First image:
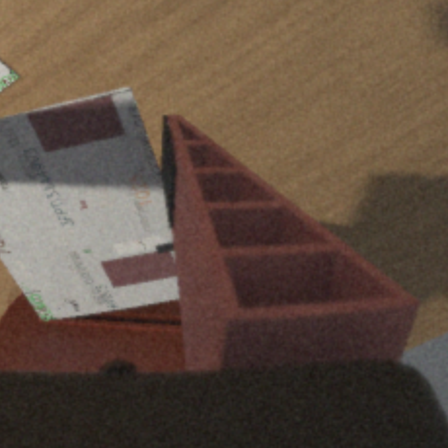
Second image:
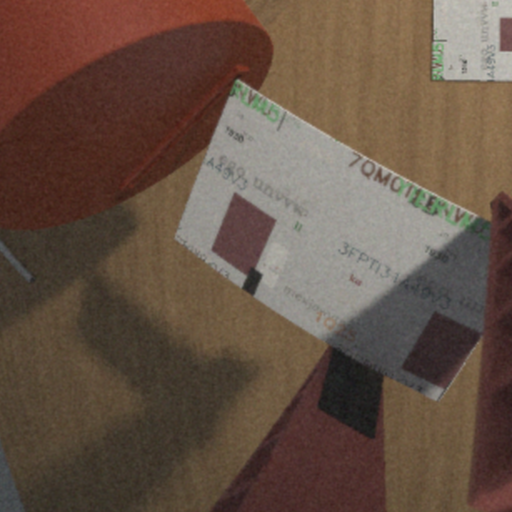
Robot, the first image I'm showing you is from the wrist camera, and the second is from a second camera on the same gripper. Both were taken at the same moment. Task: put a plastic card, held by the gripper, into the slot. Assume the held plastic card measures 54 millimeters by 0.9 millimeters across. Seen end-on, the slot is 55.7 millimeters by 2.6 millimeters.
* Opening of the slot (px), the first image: [126, 319]
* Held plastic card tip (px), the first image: [121, 308]
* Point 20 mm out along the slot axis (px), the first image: [133, 286]
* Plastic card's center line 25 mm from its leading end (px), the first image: [97, 264]
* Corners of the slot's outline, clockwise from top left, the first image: [45, 309], [207, 320], [207, 326], [45, 315]
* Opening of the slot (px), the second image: [180, 135]
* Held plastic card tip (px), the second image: [202, 163]
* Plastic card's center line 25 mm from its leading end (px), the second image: [274, 213]
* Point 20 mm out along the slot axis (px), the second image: [219, 192]
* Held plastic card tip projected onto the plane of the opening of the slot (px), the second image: [179, 130]
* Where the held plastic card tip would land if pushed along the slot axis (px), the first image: [117, 326]
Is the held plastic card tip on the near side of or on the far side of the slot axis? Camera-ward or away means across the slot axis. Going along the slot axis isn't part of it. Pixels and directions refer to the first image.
Near side
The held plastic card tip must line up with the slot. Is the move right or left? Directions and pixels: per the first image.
Right
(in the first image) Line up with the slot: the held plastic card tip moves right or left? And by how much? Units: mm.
2.6 mm right
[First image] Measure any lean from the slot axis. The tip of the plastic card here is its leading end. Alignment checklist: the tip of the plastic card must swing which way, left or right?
left
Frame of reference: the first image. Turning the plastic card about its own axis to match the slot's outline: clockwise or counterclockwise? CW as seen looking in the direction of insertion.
Clockwise
